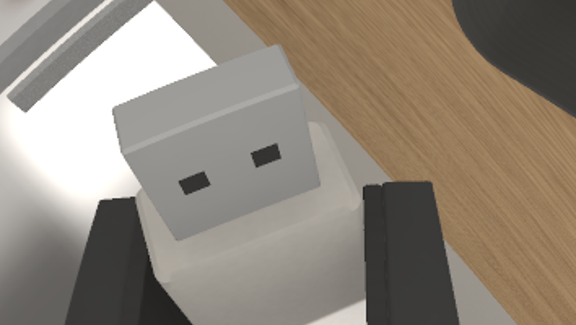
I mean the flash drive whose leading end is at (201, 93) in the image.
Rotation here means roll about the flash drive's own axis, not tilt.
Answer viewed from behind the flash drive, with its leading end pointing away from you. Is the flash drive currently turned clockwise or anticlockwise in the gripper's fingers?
clockwise
